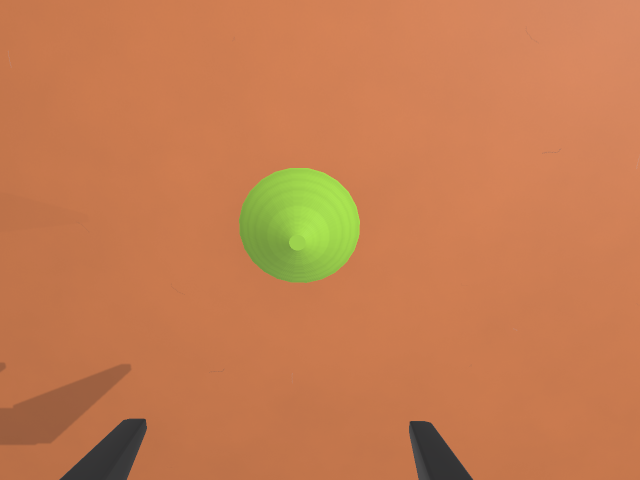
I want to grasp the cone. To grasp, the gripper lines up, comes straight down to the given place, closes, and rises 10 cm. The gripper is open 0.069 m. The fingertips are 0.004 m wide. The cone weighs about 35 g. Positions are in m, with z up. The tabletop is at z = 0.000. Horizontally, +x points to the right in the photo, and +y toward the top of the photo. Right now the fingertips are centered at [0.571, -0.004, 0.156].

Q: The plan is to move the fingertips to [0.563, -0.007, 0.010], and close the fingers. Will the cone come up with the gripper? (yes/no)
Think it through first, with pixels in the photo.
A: Open fingertips: [225, 246] and [346, 247]
Their height above the table: 0.010 m
Way in: clear.
The fingers overlap it by 0.014 m from their tips.
They meet a corner or a slope.
That's too steep for friction to hold.
Answer: no
